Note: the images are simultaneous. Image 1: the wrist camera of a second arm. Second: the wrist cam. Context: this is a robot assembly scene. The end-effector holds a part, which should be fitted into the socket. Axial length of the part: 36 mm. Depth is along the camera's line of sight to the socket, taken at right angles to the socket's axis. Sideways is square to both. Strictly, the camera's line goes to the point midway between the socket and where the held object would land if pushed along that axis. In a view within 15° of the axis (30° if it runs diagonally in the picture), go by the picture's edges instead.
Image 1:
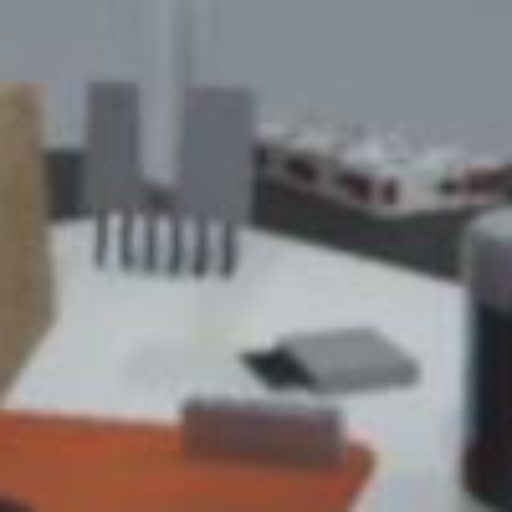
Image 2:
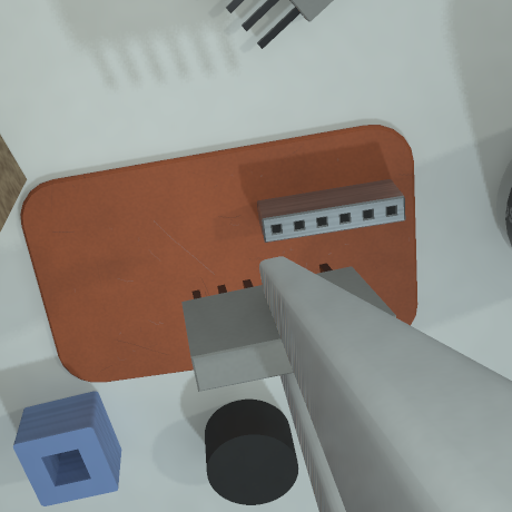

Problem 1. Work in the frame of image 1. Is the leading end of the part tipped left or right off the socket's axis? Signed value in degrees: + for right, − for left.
-6
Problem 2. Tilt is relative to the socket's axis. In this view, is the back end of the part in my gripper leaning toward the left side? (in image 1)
No
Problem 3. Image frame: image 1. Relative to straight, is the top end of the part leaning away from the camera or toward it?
It leans 6 degrees away from the camera.
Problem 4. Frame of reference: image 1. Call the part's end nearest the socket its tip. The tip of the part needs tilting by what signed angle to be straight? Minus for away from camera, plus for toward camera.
-6°
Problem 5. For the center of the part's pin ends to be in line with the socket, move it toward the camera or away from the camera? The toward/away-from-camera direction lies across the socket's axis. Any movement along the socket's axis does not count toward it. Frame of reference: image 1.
toward
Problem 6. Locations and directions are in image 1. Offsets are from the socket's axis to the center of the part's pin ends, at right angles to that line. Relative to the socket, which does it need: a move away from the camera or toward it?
toward
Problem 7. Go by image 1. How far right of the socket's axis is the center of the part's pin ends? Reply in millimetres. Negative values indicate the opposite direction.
-17.6
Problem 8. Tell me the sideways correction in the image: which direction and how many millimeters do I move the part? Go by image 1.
Right, 17.6 mm
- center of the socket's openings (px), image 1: x=261, y=405
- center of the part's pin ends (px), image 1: x=162, y=273
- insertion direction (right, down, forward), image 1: [0.08, 0.94, 0.34]
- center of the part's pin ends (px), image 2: x=259, y=280
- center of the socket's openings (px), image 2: x=333, y=220
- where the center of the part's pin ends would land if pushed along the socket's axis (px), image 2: x=248, y=231
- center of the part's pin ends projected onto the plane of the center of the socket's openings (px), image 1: x=169, y=396
